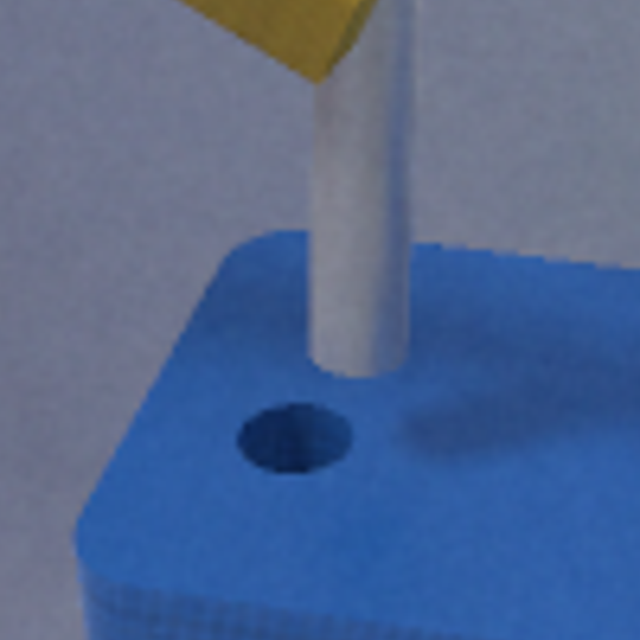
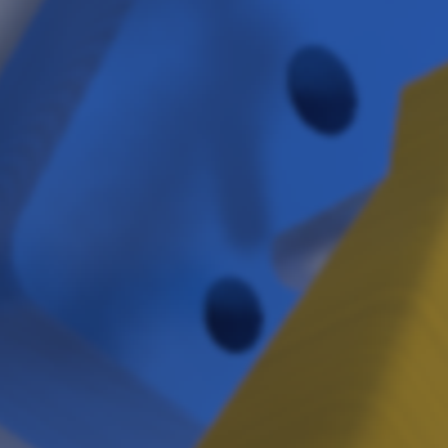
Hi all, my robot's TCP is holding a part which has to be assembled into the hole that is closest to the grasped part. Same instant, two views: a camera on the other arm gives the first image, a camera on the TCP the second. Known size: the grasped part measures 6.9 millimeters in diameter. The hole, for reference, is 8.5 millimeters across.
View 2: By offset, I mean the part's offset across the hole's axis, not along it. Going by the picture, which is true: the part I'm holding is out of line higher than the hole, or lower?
higher

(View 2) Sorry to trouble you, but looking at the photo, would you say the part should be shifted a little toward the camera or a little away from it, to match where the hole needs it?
toward

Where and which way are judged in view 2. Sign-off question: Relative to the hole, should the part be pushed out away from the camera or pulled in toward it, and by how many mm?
In toward the camera, 3.4 mm

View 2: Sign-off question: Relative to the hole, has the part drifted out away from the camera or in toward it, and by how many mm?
Out away from the camera, 3.4 mm
